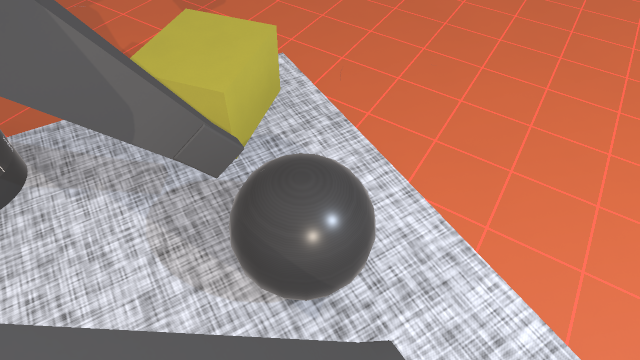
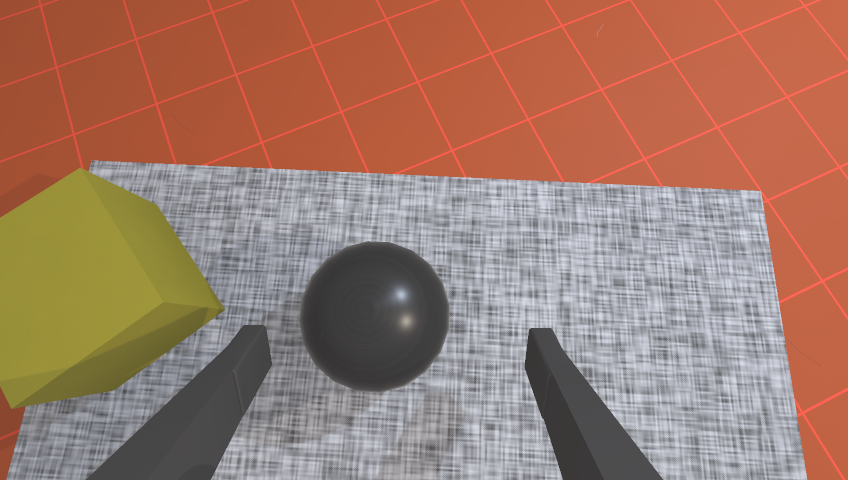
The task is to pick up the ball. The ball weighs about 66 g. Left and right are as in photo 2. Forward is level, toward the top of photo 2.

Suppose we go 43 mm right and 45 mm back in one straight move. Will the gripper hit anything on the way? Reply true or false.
false
